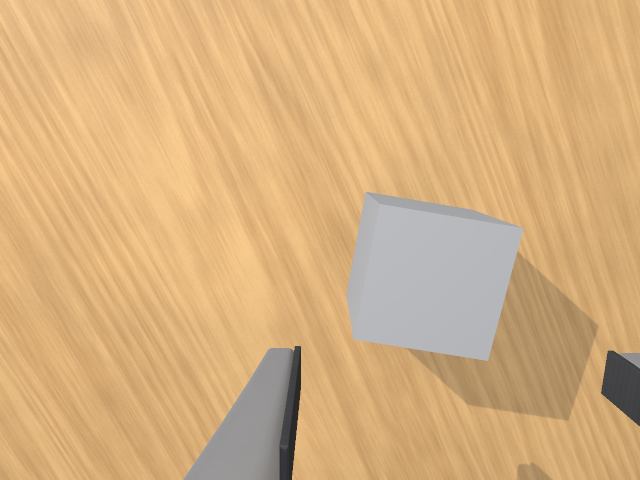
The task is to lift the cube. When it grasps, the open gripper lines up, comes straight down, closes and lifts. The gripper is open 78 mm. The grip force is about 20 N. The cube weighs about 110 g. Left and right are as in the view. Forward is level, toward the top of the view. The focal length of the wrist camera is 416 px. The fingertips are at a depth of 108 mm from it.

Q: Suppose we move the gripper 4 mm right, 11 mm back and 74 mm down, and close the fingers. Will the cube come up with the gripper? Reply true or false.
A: true

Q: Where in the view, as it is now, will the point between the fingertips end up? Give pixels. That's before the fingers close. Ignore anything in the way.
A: (408, 308)

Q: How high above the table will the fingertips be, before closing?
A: 15 mm

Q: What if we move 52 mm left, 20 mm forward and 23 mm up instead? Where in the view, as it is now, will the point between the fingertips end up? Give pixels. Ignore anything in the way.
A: (224, 335)

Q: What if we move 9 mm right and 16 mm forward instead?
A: (490, 312)

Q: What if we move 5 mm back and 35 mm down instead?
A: (420, 332)
